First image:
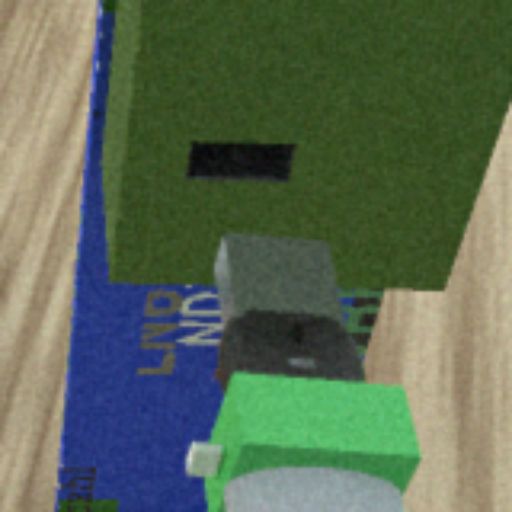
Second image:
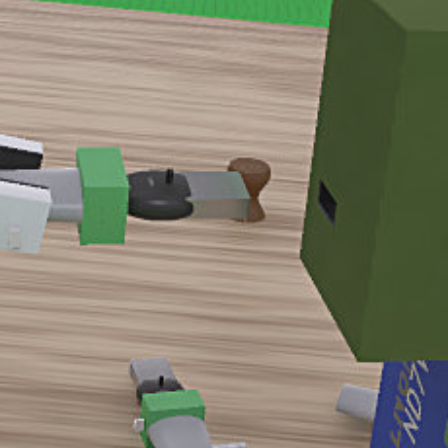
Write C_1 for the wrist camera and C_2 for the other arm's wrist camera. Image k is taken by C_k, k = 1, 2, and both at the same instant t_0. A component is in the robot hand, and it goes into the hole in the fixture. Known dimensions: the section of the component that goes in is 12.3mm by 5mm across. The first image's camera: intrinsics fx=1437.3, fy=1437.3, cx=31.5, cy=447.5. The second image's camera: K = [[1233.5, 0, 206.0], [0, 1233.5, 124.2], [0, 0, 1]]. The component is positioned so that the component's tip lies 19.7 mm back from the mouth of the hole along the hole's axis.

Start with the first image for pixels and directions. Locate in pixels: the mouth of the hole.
(240, 162)
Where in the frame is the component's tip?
(270, 251)
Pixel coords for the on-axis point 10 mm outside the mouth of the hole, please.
(249, 213)
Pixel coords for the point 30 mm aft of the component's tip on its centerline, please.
(304, 446)
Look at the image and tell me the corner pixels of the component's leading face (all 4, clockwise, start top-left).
(225, 231), (324, 241), (313, 271), (216, 262)
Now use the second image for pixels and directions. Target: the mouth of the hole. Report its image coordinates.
(326, 202)
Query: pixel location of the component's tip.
(243, 195)
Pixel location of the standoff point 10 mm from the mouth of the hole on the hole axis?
(283, 202)
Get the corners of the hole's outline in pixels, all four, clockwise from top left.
(320, 180), (336, 204), (333, 226), (317, 201)
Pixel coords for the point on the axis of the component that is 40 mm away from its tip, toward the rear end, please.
(62, 195)
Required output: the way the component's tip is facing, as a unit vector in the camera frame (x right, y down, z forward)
[0.98, 0.01, 0.21]
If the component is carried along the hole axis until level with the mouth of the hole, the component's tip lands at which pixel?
(329, 195)
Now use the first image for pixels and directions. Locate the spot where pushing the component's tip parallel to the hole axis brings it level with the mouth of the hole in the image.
(251, 146)
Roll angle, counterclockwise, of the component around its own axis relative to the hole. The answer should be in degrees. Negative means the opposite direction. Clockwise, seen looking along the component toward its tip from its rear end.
-5
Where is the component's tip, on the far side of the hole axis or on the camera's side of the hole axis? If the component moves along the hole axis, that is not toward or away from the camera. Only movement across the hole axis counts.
Camera's side
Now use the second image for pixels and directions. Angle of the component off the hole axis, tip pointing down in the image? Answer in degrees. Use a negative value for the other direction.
0
